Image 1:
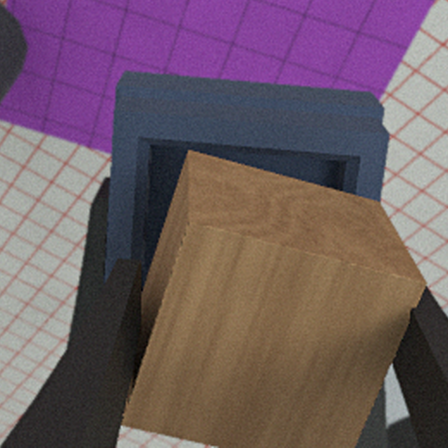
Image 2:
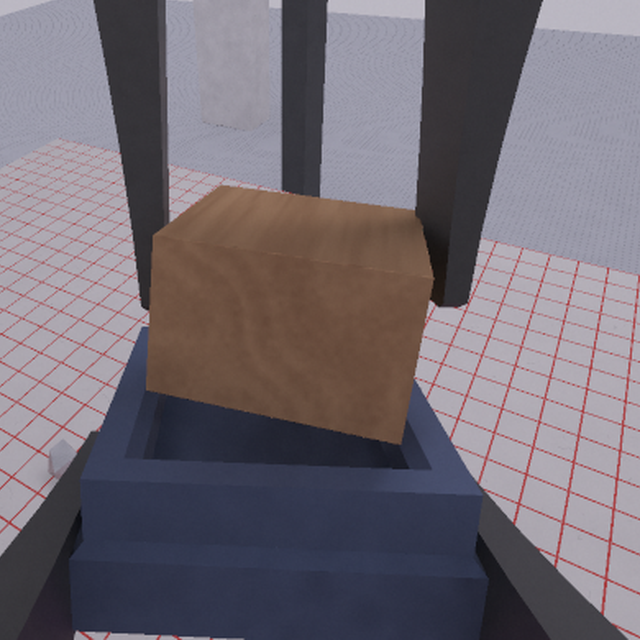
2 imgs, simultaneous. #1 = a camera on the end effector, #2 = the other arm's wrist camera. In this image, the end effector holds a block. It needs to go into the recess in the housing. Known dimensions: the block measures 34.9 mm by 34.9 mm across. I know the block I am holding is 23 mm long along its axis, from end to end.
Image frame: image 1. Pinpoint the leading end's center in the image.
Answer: (254, 261)
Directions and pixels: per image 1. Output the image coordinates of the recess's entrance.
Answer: (239, 248)
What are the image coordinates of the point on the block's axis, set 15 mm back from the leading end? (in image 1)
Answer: (263, 318)
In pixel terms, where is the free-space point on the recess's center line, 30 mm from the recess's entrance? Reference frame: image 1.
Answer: (243, 359)
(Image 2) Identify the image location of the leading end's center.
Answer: (286, 358)
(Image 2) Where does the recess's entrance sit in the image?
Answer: (269, 389)
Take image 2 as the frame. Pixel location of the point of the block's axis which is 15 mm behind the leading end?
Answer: (297, 271)
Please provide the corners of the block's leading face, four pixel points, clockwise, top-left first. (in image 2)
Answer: (210, 301), (396, 333), (400, 445), (145, 390)
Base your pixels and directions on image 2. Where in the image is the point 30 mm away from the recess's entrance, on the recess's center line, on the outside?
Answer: (277, 208)
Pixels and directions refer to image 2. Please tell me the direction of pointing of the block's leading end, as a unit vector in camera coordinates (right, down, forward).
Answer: [-0.07, 0.95, 0.31]
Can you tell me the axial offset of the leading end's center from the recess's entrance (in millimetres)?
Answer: 5.3
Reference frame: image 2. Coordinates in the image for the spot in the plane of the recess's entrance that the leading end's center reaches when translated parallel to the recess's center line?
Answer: (285, 388)
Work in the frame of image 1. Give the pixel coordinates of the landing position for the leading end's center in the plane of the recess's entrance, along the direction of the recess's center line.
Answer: (252, 246)
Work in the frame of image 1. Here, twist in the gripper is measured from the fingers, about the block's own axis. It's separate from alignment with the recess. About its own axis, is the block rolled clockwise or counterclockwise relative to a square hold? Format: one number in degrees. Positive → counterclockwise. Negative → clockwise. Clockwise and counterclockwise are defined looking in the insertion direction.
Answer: -16
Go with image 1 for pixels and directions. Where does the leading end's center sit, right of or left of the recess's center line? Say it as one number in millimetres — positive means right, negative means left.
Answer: 2.6
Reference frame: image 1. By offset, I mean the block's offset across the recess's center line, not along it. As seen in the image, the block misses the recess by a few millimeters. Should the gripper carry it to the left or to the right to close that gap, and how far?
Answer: To the left, 2.6 mm
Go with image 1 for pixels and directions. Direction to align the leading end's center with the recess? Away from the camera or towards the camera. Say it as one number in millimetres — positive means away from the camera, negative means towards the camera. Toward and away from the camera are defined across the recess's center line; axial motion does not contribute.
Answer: 0.3
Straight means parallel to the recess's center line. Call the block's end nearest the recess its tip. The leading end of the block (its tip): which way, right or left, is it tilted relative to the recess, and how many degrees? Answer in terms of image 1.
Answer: Left, 3°
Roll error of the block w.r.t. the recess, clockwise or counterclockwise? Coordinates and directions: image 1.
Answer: clockwise
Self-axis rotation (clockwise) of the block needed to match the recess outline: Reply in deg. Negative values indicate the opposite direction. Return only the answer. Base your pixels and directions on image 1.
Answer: -12
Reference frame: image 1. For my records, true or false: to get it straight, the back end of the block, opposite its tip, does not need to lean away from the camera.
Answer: True
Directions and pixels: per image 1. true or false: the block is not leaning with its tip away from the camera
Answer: true
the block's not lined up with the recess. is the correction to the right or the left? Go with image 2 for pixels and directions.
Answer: to the left
